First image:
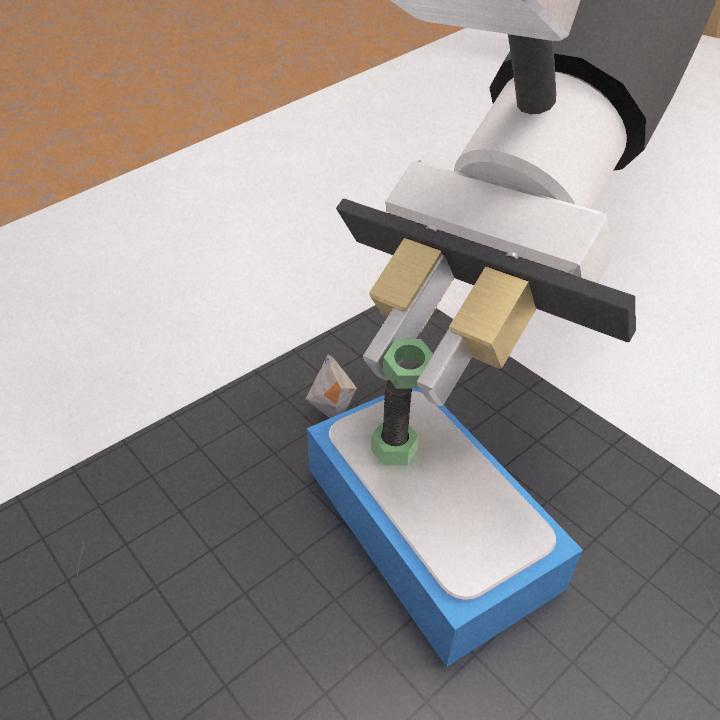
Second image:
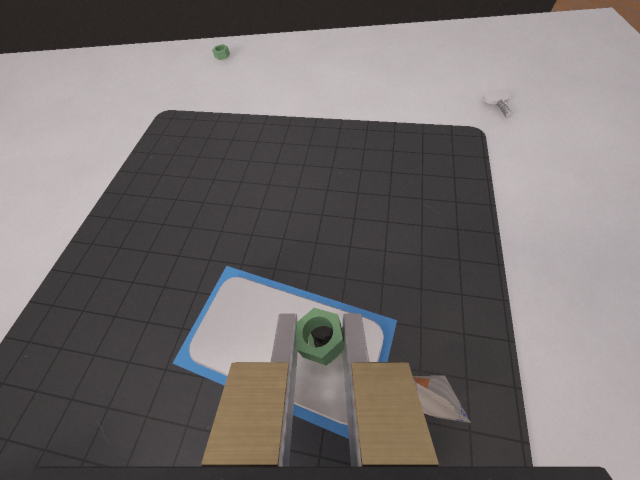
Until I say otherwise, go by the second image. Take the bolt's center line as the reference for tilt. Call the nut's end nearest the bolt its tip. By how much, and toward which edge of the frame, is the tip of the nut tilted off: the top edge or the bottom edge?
9° toward the bottom edge

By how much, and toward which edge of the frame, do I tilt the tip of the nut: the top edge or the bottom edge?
9° toward the top edge

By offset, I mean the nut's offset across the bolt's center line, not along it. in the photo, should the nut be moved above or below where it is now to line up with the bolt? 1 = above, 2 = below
1

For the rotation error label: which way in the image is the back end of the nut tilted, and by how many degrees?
Left, 7°

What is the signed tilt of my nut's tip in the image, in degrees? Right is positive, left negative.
7°
